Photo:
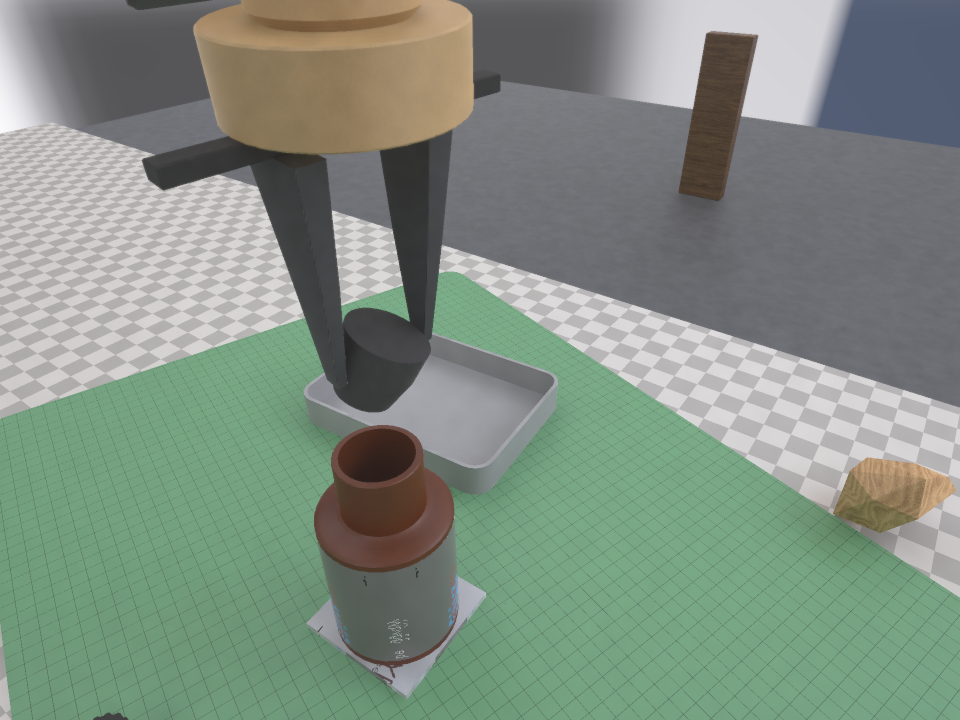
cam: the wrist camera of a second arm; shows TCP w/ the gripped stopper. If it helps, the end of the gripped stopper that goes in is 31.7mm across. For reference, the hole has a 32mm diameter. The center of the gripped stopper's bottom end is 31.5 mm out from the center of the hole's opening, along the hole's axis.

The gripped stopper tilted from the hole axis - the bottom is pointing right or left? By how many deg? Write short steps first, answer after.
Bottom at [363, 391]
20 mm back along its center line: [381, 350]
If it were straight, that would be at [357, 348]
The difference has a component of 23.4 px right
At about 2.75 px/mm, that's 23.4 / 2.75 = 8.5 mm
Its top leans asin(8.5 / 20) = 25° that way, so its bottom points left
Answer: Left, 25 degrees
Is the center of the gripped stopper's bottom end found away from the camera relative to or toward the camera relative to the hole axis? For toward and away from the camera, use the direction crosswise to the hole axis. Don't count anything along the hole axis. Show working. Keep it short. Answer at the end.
Bottom at [363, 391], hole at [377, 454]
Gap along the axis ≈ 31.5 mm
Pushed straight in, it lands at [371, 451]
Its miss has a component of 3.3 px away from the camera
Scale that way ≈ 1.65 px/mm
Offset = 3.3 / 1.65 = 2.0 mm
Answer: Away
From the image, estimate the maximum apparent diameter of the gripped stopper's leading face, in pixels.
63 px
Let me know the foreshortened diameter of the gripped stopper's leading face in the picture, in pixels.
36 px
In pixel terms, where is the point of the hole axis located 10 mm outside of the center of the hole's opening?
[374, 436]
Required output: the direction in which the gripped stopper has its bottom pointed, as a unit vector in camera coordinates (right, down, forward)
[-0.42, 0.78, 0.47]
